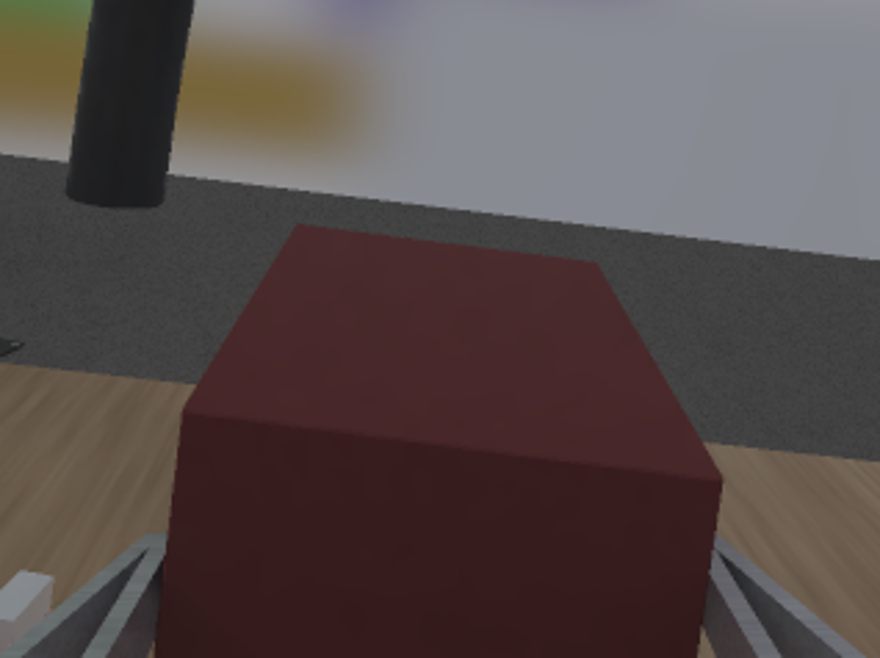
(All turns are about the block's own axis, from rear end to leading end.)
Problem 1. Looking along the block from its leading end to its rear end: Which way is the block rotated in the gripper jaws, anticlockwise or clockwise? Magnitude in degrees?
7.3° anticlockwise
